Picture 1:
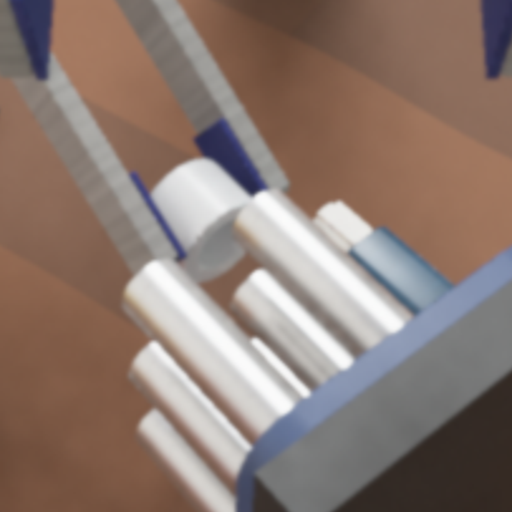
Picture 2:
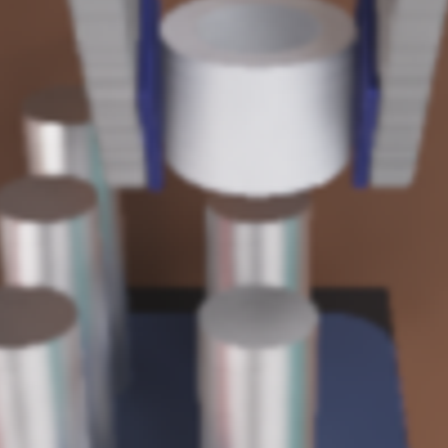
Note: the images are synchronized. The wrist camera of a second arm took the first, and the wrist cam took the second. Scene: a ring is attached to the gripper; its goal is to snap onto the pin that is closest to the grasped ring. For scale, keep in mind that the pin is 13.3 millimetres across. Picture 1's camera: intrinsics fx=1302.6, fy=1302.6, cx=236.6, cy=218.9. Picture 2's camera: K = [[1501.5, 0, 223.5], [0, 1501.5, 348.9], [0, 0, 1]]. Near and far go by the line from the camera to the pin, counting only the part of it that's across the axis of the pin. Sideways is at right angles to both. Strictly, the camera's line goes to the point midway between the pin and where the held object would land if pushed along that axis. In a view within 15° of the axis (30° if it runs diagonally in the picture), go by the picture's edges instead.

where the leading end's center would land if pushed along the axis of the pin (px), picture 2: [257, 224]
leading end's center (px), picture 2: [257, 150]
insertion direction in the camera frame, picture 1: [0.64, 0.62, -0.46]
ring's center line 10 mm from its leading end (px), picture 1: [195, 214]
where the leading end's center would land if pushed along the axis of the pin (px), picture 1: [255, 274]
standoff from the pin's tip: 10 mm
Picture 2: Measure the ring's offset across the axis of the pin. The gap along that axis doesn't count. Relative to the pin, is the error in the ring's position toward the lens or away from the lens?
Toward the lens
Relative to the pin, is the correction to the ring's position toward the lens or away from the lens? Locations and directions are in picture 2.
Away from the lens
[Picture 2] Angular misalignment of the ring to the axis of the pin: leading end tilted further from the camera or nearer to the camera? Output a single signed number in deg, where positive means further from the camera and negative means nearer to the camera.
0
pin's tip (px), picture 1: [254, 291]
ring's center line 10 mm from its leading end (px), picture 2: [257, 72]
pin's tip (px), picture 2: [257, 198]
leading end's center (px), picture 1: [224, 243]
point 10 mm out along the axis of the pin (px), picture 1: [224, 261]
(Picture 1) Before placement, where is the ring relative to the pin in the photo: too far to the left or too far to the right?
It's too far to the right.
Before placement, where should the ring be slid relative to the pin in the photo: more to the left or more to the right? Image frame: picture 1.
It should be slid more to the left.
